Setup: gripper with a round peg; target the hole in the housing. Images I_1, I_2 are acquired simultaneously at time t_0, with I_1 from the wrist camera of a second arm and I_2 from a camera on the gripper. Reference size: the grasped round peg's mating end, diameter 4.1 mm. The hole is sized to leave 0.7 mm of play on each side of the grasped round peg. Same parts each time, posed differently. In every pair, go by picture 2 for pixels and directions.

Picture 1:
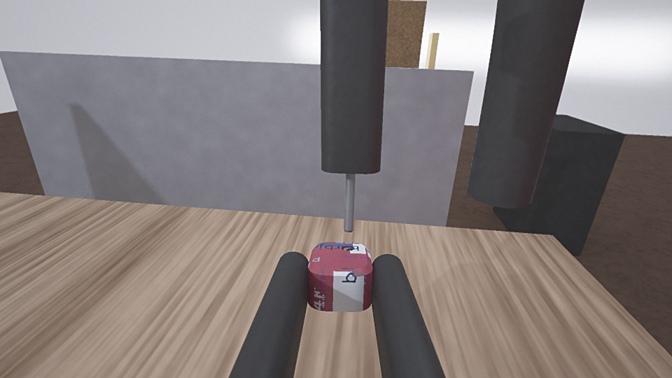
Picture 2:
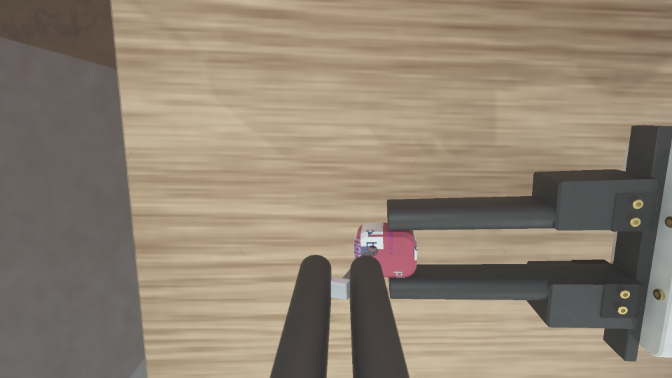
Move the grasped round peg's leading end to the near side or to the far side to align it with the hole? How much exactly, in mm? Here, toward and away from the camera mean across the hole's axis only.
0 mm
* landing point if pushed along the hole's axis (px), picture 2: (367, 250)
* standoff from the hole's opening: 6 mm

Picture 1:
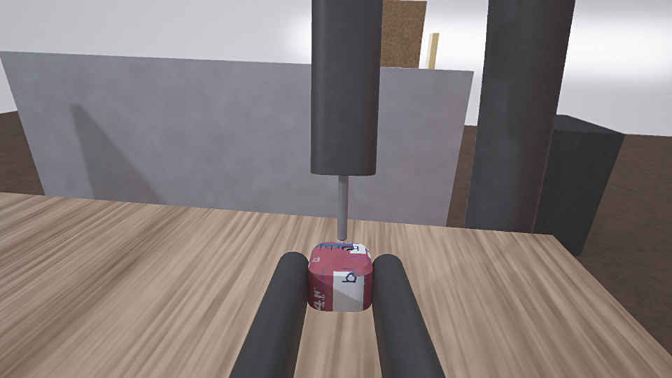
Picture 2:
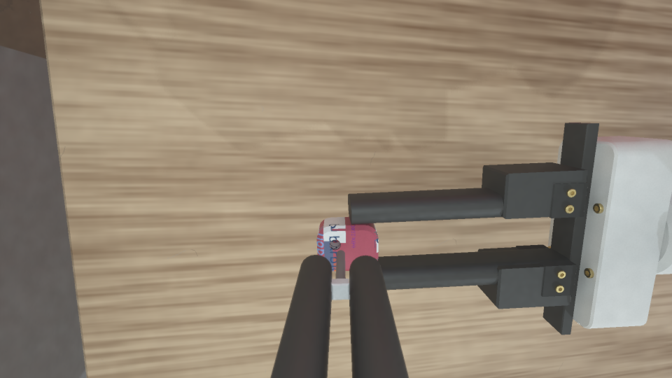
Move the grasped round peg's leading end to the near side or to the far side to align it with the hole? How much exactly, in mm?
near side, 2 mm
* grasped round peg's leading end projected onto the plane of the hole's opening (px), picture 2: (340, 249)
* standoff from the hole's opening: 5 mm

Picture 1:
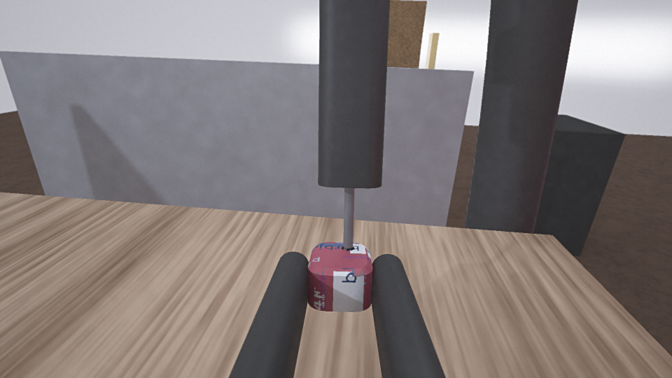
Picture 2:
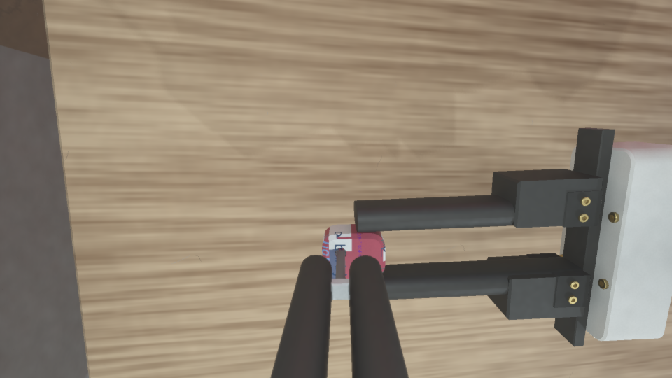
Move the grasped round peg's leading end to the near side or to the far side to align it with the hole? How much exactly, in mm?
0 mm
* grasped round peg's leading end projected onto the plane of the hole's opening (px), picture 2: (340, 253)
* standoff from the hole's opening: 0 mm
